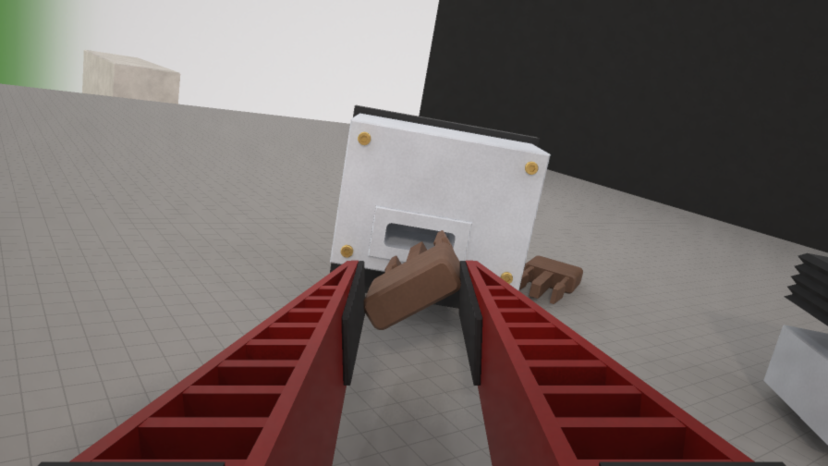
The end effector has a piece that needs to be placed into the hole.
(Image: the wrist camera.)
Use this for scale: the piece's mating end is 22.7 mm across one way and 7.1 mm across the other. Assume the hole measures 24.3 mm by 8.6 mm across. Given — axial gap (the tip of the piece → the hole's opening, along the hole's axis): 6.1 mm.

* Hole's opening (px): (419, 239)
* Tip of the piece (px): (421, 252)
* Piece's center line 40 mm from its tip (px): (412, 288)
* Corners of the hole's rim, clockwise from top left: (387, 222), (456, 234), (451, 257), (383, 245)
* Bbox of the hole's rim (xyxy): [383, 222, 456, 257]
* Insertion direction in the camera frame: [0.01, -0.25, 0.97]
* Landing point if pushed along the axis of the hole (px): (421, 247)
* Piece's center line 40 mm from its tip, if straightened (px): (423, 294)
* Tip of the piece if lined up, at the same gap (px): (419, 244)
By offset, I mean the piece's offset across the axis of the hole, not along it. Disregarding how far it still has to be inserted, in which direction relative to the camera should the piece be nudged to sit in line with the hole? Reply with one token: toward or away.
toward
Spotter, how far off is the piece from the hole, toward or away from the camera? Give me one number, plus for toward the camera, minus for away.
-3 mm
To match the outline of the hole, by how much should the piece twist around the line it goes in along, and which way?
Clockwise, 40°.
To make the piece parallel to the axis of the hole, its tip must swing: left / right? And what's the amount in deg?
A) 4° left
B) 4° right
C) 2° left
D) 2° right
A
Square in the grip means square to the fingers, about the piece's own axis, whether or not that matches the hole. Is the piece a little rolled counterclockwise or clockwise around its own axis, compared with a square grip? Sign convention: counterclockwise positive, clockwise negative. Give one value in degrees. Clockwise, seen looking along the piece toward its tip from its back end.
30
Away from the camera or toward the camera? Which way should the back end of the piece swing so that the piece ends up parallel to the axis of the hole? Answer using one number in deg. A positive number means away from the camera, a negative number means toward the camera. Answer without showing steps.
2
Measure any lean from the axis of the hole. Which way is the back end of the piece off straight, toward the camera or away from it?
Toward the camera, by 2°.
